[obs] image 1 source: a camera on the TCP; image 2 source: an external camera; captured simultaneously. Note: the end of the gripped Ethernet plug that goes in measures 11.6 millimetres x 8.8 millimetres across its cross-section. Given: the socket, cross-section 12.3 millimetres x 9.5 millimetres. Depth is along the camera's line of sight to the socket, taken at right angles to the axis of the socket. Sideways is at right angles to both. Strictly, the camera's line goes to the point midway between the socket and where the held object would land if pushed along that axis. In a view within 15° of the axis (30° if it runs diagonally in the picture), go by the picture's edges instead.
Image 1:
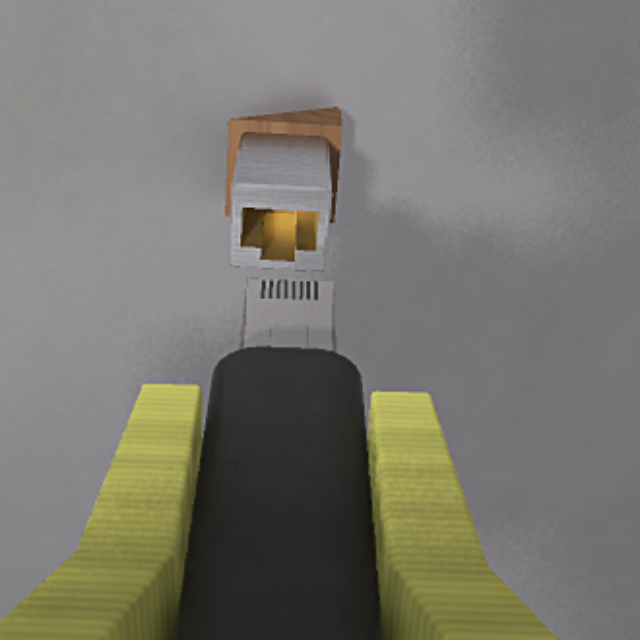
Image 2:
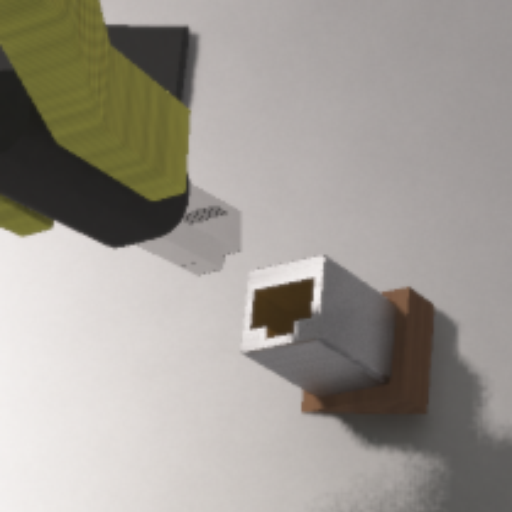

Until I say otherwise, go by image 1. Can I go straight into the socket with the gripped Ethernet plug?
No. Tilt the gripped Ethernet plug's tail end 5° toward the viewer, pivoting on its tip. Move the gripped Ethernet plug 0.0019 m to the left and 0.0016 m away from the viewer. Then slide it straight in.
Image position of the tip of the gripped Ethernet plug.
[289, 298]
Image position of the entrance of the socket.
[279, 229]
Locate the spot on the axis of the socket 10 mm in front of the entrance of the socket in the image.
[277, 265]
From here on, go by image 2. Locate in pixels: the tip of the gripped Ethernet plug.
[211, 239]
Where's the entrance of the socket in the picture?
[282, 303]
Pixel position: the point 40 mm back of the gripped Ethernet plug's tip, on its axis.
[17, 137]
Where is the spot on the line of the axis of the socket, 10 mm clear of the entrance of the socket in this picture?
[243, 278]
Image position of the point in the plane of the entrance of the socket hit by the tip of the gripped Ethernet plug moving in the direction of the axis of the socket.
[292, 292]
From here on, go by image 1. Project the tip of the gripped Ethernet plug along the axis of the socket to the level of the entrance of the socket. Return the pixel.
[291, 220]
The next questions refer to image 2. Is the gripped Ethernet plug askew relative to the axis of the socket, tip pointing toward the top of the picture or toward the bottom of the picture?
up
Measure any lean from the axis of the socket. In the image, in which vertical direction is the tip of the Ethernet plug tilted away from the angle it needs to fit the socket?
Up
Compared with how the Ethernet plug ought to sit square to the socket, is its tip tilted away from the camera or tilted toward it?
Away from the camera
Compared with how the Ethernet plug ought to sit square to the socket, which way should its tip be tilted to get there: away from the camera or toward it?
Toward it
